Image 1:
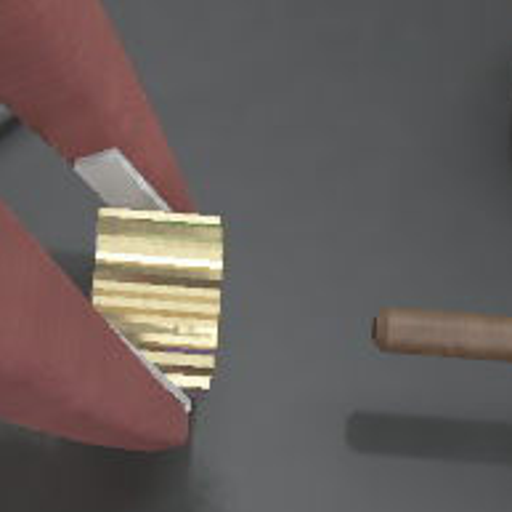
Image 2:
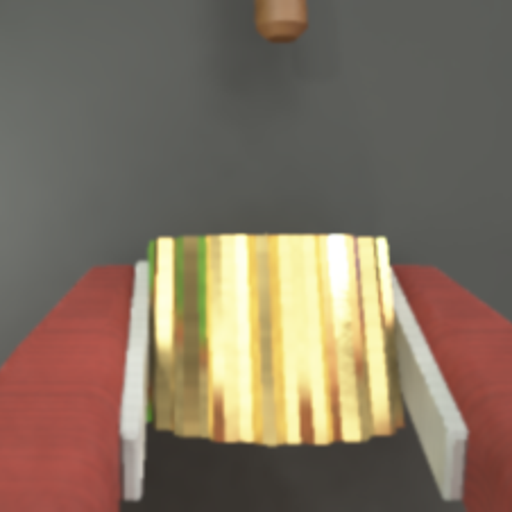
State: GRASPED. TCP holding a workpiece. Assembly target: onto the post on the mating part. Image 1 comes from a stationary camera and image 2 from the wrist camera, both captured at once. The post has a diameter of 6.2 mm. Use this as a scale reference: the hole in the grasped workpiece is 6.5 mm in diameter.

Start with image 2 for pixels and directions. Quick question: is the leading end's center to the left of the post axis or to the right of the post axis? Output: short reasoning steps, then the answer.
Leading end at [265, 241], post at [282, 39]
Gap along the axis ≈ 22.2 mm
Pushed straight on, it lands at [257, 44]
Its miss has a component of 24.9 px to the left
Scale that way ≈ 8.44 px/mm
Offset = 24.9 / 8.44 = 3.0 mm
=> Left

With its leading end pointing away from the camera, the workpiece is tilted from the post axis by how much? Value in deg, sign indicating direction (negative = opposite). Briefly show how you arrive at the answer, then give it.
If it were straight, the workpiece would be seen about 88° from end-on
It's seen about 88° from end-on
Its back end leans 88 - 88 = 0°
=> 0

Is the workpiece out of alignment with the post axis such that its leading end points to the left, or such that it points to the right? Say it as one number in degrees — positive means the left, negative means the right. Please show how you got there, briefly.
Leading end at [265, 241]
10 mm back along its center line: [269, 344]
If it were straight, that would be at [269, 344]
The difference has a component of 0.0 px to the right
At about 9.73 px/mm, that's 0.0 / 9.73 = 0.0 mm
Its back end leans asin(0.0 / 10) = 0° that way
=> 0

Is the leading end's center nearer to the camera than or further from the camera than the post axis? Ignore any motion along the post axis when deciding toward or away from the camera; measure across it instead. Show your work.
Image 2: leading end at [265, 241], post at [282, 39]
Image 1: leading end at [211, 306], post at [374, 328]
Let g be the gap along the axis, d the offset away from image 2's camera, and s the offset to the right in image 2
s ≈ -3.0 mm
In image 2 it looks 21.7 mm out along the axis: 0.96 g + 0.29 d + 0.01 s = 21.7
In image 1 it looks -1.3 mm across the axis (down is positive): 0.61 d + 0.79 s = -1.3
Solving: g = 22.1 mm, d = 1.8 mm
=> Further
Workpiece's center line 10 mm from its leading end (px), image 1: [139, 301]
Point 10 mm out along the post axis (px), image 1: [301, 323]
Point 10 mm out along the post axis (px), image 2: [286, 124]
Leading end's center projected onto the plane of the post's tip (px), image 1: [370, 319]
